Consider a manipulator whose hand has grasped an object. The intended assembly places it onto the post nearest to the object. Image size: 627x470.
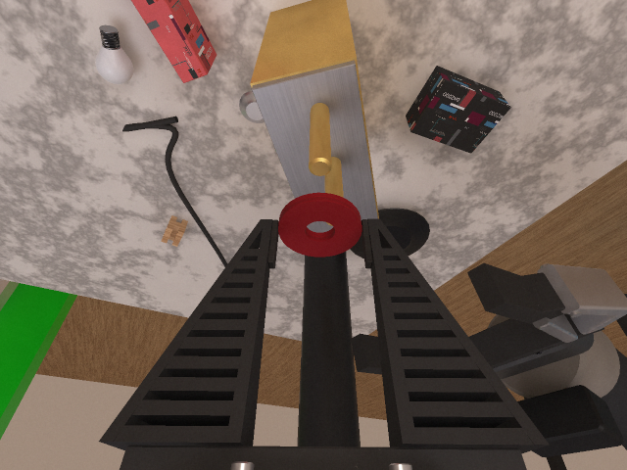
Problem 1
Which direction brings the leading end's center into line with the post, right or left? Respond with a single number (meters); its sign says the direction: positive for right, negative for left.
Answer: +0.0002
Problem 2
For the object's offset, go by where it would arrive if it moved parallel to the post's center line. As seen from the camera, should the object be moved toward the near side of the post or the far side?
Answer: far
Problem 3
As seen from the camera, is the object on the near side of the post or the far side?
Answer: near
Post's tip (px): [320, 168]
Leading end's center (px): [320, 222]
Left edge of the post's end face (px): [311, 168]
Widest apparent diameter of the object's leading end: 82 px
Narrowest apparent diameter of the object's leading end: 56 px
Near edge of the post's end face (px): [320, 161]
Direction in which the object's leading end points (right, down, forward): [0.01, -0.75, 0.66]
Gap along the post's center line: 0.0398 m
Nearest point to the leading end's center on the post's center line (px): [320, 228]
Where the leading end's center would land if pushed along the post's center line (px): [319, 163]
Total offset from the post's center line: 0.0035 m
